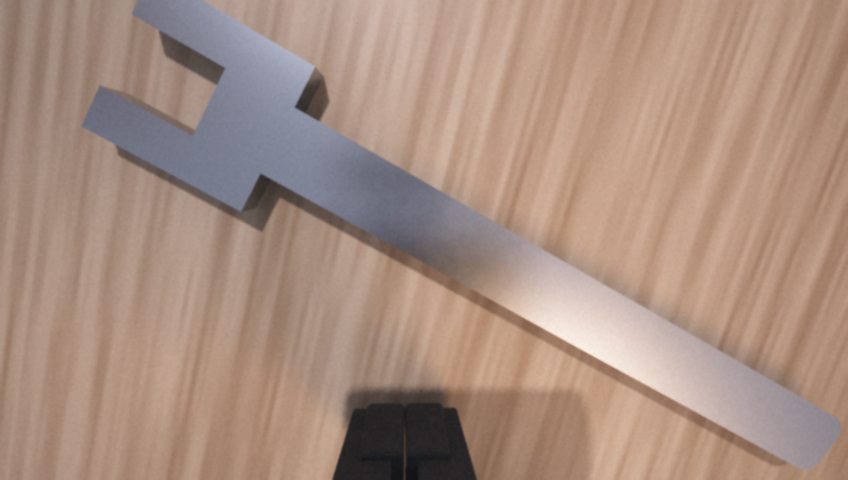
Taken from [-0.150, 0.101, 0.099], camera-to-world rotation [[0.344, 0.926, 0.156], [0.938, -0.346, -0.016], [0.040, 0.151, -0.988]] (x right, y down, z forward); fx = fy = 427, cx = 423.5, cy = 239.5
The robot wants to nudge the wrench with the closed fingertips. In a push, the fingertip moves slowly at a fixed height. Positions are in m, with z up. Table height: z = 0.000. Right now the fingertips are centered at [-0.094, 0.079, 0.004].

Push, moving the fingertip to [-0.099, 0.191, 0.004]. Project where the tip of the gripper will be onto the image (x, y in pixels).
[846, 248]

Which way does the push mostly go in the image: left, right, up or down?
right

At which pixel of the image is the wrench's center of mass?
[473, 248]

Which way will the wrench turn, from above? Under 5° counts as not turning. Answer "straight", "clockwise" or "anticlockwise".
anticlockwise

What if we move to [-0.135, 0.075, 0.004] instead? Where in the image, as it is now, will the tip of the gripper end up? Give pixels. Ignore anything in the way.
[322, 278]
